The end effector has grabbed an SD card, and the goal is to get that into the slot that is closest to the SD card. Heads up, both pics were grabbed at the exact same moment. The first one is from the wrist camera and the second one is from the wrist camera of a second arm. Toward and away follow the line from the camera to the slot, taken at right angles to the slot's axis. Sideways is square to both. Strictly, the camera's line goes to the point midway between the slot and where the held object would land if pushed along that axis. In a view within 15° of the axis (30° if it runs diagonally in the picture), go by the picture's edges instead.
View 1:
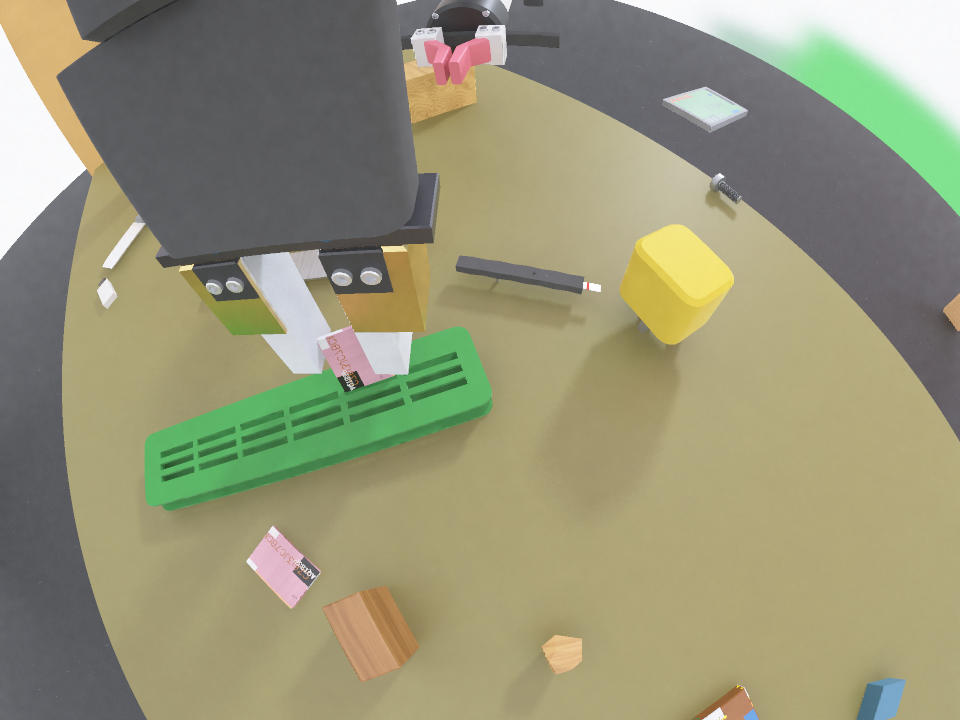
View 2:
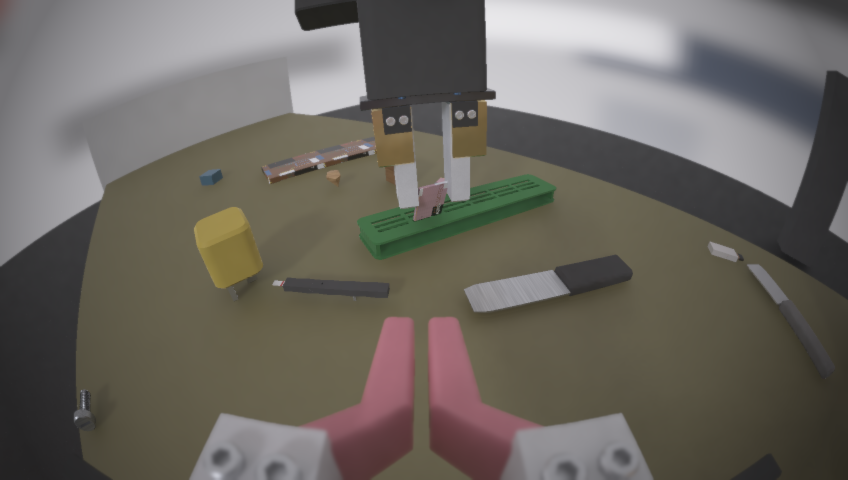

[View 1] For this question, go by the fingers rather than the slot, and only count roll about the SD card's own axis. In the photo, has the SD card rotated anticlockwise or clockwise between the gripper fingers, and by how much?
It has rotated 18.3° anticlockwise between the fingers.
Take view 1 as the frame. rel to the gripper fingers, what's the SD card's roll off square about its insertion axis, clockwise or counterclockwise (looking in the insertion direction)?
counterclockwise
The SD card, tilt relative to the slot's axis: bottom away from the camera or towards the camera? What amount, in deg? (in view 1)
Towards, 17.3°
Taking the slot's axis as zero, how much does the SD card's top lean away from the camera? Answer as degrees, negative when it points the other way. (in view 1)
17.3
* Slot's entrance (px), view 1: (370, 383)
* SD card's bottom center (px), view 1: (369, 382)
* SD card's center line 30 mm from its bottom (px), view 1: (345, 333)
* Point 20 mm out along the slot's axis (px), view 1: (356, 363)
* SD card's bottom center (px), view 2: (427, 216)
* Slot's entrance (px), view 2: (427, 216)
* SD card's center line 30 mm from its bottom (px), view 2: (433, 186)
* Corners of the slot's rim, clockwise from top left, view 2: (411, 220), (440, 211), (442, 213), (413, 222)
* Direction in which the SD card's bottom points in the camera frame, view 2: [-0.13, 0.63, 0.77]
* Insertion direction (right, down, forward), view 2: [0.02, 0.82, 0.57]
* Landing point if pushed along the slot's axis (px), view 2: (427, 216)
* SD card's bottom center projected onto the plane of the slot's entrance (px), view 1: (370, 383)
